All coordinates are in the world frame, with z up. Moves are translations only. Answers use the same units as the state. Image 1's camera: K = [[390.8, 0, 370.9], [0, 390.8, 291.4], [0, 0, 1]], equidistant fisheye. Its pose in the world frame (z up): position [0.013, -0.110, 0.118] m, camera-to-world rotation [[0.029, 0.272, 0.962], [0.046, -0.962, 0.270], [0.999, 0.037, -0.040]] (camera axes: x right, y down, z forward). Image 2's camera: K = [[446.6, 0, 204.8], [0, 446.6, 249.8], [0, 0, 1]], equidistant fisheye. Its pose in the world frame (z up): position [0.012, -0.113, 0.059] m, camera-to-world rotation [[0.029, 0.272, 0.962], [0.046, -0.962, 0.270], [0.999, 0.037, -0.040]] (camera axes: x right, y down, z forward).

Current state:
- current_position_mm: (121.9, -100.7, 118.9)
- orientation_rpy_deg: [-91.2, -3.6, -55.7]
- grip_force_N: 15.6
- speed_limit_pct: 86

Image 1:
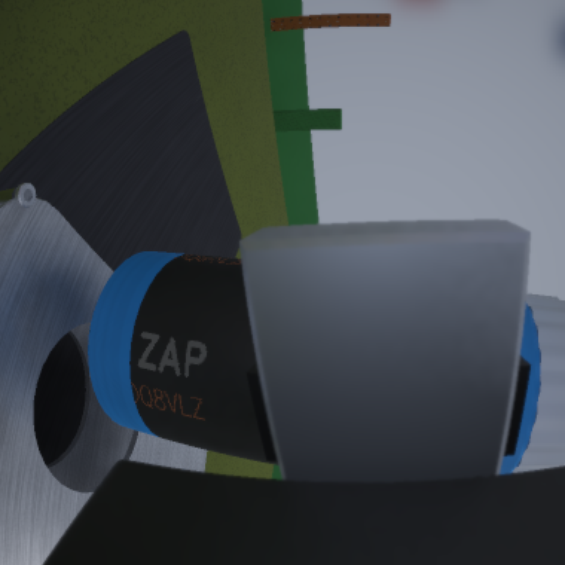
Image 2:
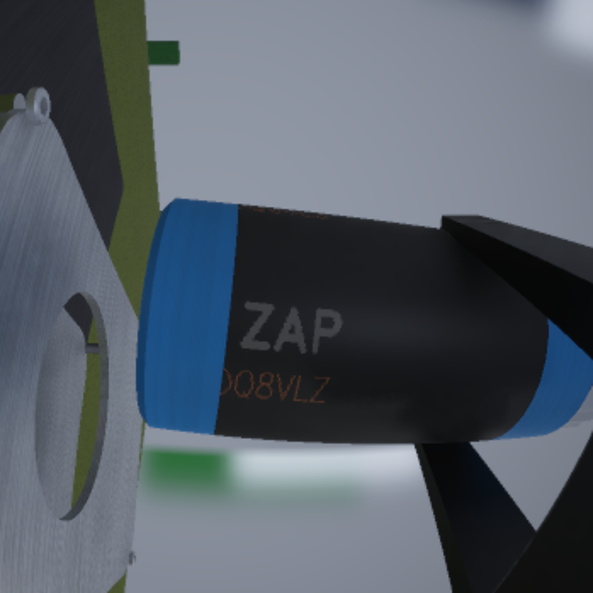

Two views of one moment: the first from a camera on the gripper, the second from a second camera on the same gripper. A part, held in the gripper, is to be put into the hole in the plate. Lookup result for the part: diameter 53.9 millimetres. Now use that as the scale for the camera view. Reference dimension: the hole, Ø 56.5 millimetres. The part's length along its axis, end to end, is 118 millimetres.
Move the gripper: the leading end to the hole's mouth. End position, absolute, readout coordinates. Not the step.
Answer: (124.0, -124.9, 101.0)
